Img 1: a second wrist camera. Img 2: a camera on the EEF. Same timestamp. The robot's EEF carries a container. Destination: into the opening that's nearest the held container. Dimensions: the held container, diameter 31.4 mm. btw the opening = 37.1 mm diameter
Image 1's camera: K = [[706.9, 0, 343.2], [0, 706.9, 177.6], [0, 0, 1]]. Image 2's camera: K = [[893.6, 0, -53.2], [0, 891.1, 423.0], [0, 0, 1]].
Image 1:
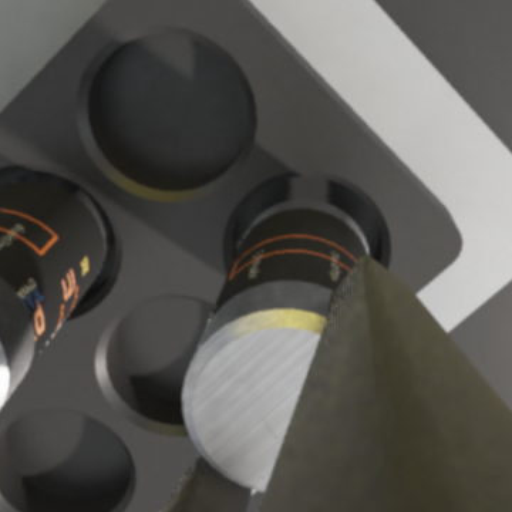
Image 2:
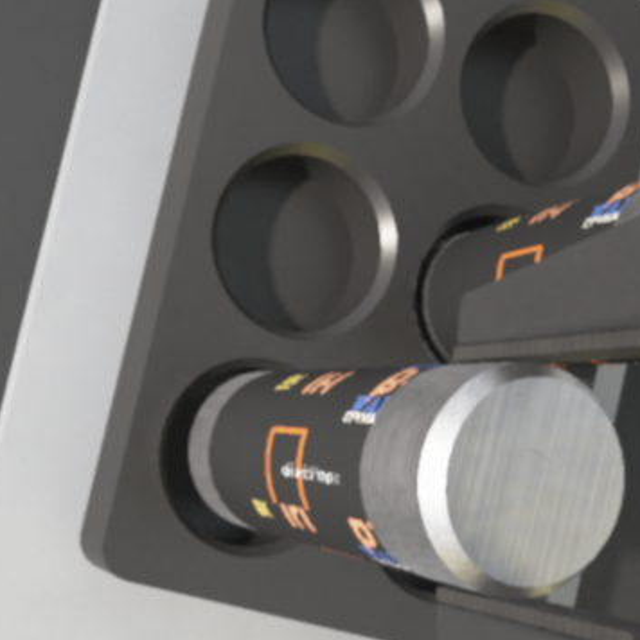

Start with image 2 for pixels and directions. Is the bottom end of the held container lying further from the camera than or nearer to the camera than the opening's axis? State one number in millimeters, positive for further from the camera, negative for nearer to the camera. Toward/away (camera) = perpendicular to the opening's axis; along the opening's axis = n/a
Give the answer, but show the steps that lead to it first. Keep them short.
Image 2: leading end at (255, 449), opening at (254, 457)
Image 1: leading end at (304, 259), opening at (307, 251)
Let g be the gap along the axis, d the offset away from image 2's camera, and s the offset downward in image 2
s ≈ -1.6 mm
In image 2 it looks 0.1 mm out along the axis: 0.46 g + 0.89 d + 0.01 s = 0.1
In image 1 it looks 1.9 mm out along the axis: 0.38 g - 0.5 d - 0.77 s = 1.9
Solving: g = 1.1 mm, d = -0.5 mm
Answer: -0.5
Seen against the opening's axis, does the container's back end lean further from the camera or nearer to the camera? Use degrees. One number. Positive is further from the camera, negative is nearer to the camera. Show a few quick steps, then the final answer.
Leading end at (255, 449)
50 mm back along its center line: (437, 470)
If it were straight, that would be at (421, 458)
The difference has a component of 16.4 px further from the camera
At about 6.15 px/mm, that's 16.4 / 6.15 = 2.7 mm
Its back end leans asin(2.7 / 50) = 3° that way, so its leading end points nearer to the camera
Answer: 3
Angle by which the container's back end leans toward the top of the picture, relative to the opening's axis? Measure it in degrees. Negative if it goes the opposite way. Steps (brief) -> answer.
Leading end at (255, 449)
50 mm back along its center line: (437, 470)
If it were straight, that would be at (421, 458)
The difference has a component of 11.2 px toward the bottom of the picture
At about 6.75 px/mm, that's 11.2 / 6.75 = 1.7 mm
Its back end leans asin(1.7 / 50) = 2° that way, so its leading end points toward the top of the picture
Answer: -2
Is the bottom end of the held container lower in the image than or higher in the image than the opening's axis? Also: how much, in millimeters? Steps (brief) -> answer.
Leading end at (255, 449), opening at (254, 457)
Gap along the axis ≈ 1.0 mm
Pushed straight in, it lands at (253, 449)
Its miss has a component of 8.0 px toward the top of the picture
Scale that way ≈ 4.89 px/mm
Offset = 8.0 / 4.89 = 1.6 mm
Answer: 1.6 mm higher
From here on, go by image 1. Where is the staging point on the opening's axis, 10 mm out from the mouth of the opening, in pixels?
(306, 268)
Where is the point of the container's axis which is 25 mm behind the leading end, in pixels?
(299, 300)
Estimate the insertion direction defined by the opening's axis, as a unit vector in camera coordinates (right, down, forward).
[-0.03, -0.28, 0.96]
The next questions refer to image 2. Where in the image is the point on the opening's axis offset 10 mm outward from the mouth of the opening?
(280, 459)
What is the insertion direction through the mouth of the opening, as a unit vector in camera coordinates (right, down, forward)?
[-0.15, 0.00, 0.99]
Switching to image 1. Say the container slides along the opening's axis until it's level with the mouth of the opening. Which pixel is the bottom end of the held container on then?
(304, 257)
